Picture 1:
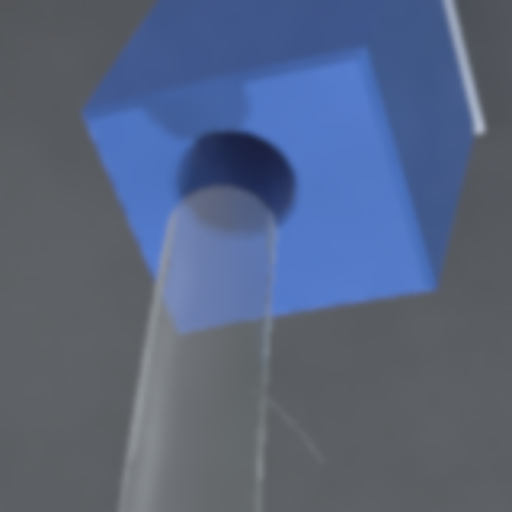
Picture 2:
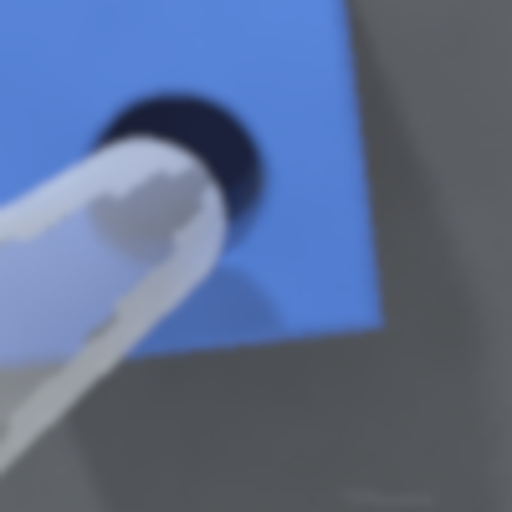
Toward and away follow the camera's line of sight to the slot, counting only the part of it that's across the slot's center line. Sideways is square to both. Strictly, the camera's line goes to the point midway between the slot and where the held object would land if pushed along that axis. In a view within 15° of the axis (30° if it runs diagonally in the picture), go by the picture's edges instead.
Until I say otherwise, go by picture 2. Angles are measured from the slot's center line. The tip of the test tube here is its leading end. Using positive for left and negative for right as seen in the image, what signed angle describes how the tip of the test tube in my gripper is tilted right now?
-11°
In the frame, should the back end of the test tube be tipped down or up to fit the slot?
up
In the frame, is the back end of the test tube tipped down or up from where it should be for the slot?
down
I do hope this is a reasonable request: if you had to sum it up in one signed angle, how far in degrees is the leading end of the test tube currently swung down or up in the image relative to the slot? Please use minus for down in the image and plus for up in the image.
+2°
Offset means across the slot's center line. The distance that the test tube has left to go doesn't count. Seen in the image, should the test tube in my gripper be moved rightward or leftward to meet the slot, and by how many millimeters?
Rightward, 1.9 mm
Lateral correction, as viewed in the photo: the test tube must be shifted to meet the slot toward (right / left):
Right
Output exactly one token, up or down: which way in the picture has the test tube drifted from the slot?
down
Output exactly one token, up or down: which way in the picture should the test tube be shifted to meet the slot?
up
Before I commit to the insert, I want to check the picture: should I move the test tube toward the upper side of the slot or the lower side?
Move it toward the upper side in the picture.
